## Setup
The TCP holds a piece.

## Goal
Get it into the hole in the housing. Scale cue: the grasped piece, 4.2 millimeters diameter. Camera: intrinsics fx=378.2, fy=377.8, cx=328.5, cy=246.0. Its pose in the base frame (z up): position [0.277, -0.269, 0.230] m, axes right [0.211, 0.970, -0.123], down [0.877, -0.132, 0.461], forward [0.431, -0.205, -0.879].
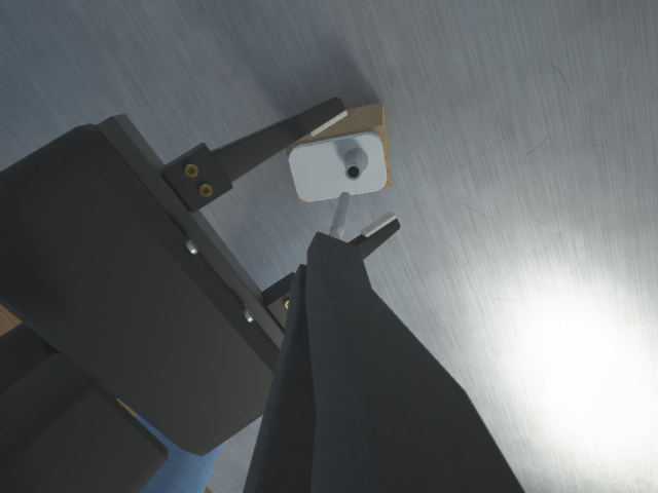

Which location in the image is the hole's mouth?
(353, 172)

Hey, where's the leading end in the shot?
(345, 196)

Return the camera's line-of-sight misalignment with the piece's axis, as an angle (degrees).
21.1

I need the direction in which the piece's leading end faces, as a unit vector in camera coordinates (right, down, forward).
[0.13, -0.47, 0.88]

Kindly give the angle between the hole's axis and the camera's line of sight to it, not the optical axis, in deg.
16.8

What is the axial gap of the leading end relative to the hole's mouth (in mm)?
29.8

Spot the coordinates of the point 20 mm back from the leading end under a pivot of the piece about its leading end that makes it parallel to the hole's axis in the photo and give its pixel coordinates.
(340, 218)

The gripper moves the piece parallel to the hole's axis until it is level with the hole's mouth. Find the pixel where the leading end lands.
(351, 173)

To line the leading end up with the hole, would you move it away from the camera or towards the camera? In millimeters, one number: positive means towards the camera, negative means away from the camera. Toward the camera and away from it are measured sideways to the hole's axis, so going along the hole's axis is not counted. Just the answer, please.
+0.8

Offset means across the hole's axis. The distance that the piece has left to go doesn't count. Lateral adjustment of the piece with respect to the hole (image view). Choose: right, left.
Right

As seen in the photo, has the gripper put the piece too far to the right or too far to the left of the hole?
It has put it too far to the left.

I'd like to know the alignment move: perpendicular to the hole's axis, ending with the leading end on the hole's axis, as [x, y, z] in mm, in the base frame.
[-0.4, 1.0, 0.0]

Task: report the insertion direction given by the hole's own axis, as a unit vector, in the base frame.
[0.00, 0.00, -1.00]

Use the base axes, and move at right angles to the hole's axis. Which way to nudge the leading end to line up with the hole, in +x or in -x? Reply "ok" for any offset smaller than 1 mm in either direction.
ok

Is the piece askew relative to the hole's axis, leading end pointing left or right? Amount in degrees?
0.1° right

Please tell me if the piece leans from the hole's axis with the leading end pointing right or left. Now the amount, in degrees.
0.1° right

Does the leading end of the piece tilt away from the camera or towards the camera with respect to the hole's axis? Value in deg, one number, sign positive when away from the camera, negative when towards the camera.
-0.4

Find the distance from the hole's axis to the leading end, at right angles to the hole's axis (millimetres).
1.1
